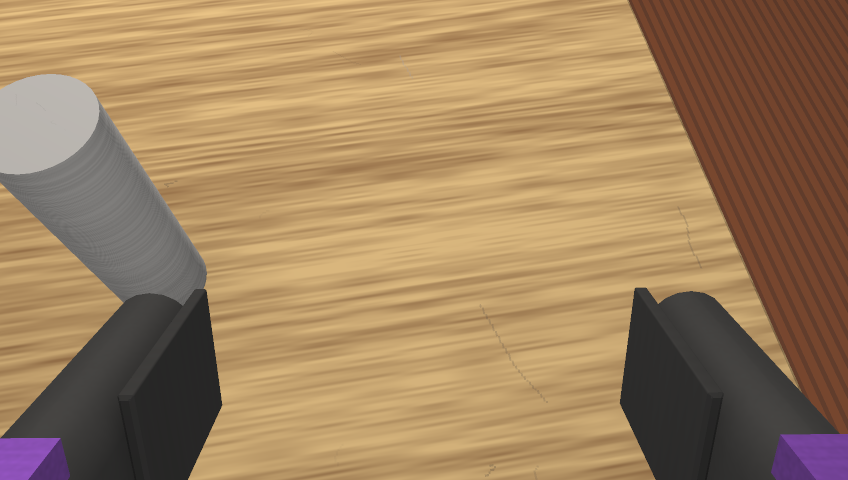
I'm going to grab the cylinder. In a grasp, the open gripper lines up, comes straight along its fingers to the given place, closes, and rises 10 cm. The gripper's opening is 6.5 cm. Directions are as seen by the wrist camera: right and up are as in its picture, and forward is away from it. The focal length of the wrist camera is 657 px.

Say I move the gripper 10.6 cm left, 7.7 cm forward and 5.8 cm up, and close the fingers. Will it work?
Yes
